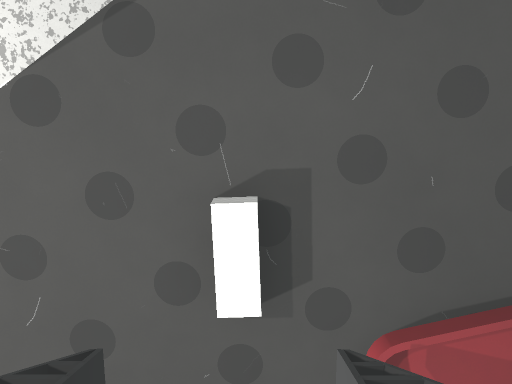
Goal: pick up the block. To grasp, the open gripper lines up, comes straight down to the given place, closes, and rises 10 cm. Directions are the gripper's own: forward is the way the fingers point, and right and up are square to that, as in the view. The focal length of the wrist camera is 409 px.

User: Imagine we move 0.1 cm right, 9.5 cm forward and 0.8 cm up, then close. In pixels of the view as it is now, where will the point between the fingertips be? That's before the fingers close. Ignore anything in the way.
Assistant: [238, 238]

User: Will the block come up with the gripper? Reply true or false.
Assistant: true

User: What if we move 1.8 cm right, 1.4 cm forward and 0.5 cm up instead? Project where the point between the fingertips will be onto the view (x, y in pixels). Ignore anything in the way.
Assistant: [282, 324]

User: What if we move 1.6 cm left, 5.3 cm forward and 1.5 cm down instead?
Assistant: [193, 321]
